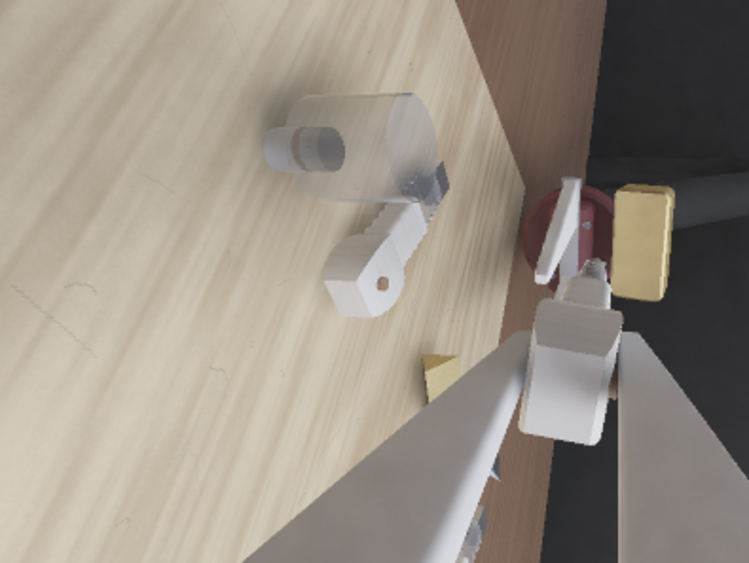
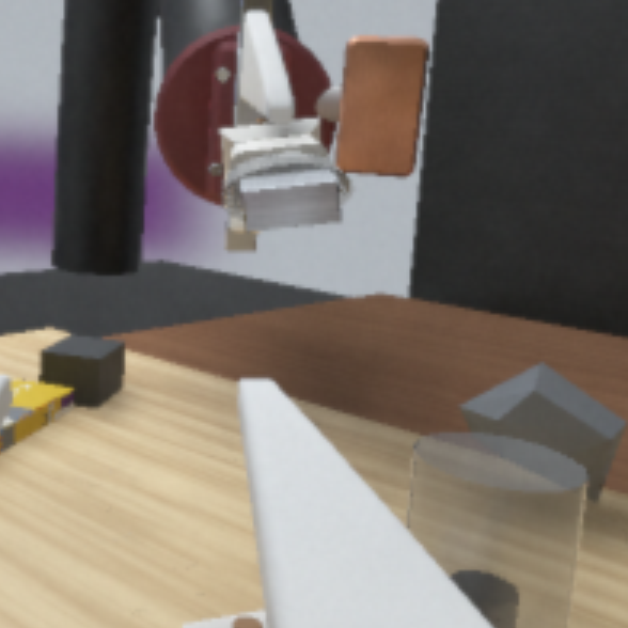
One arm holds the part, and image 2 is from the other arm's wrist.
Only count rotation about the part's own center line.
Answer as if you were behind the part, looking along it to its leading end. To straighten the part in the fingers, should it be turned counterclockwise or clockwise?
counterclockwise
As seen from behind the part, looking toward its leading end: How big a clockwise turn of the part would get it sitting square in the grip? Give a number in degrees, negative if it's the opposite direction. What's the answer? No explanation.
-10
